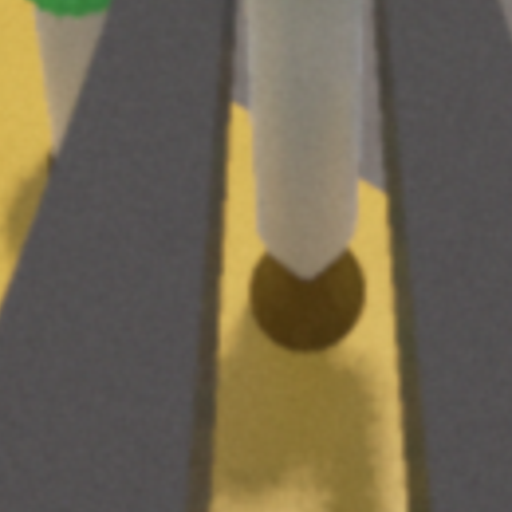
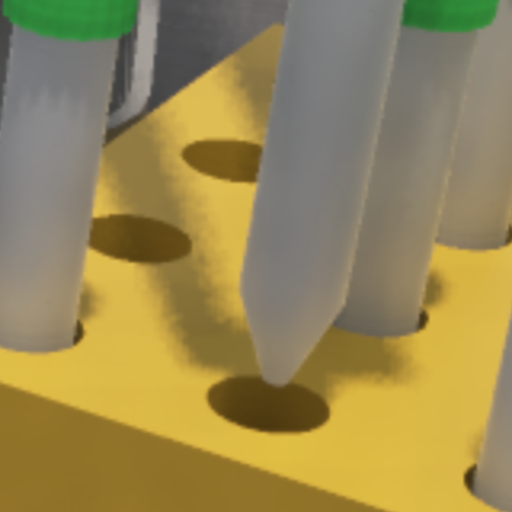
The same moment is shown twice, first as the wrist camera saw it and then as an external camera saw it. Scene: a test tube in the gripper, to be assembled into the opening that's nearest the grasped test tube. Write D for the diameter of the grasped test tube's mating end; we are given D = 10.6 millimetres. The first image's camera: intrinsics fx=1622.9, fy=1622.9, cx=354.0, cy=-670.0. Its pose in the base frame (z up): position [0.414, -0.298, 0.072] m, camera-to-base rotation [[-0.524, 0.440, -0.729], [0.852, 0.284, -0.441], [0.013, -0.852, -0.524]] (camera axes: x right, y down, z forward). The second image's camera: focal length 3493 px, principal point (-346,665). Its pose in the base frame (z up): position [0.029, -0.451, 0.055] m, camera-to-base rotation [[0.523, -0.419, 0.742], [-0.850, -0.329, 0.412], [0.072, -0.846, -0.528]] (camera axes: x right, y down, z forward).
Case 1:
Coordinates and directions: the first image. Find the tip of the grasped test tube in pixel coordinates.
(306,265)
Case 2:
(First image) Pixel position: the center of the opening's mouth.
(307,290)
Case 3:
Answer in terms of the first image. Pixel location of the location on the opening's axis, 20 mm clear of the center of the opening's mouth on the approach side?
(307,181)
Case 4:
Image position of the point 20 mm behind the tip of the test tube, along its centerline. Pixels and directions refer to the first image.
(305,154)
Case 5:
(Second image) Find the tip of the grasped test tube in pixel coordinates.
(275,379)
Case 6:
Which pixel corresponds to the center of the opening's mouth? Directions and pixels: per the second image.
(268,404)
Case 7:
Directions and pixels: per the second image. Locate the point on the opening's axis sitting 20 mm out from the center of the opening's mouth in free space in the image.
(301,225)
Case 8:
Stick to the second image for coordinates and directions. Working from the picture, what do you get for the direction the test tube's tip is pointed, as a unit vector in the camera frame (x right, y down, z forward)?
[-0.07, 0.85, 0.53]
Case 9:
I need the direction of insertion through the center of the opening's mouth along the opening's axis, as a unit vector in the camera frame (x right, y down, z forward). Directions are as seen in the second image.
[-0.07, 0.85, 0.53]
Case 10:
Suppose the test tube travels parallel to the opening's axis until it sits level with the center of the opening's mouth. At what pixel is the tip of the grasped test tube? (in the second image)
(270,408)
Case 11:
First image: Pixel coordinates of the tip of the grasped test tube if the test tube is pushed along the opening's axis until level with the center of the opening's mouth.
(306,282)
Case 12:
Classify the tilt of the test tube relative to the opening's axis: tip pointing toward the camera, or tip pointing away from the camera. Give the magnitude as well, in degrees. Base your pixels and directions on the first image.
0°
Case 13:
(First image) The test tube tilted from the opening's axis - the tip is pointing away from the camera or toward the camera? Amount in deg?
0°
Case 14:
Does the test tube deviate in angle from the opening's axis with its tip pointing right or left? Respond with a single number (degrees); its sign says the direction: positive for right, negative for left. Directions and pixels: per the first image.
0
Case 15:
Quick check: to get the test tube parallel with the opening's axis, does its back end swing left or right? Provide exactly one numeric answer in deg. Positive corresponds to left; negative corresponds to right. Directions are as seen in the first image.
0
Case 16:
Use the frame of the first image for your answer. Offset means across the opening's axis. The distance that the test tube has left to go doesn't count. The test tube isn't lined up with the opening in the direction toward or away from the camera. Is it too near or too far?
Too far
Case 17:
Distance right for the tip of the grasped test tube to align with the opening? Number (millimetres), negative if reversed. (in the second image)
0
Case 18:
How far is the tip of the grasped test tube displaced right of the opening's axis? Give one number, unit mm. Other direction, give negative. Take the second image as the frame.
0
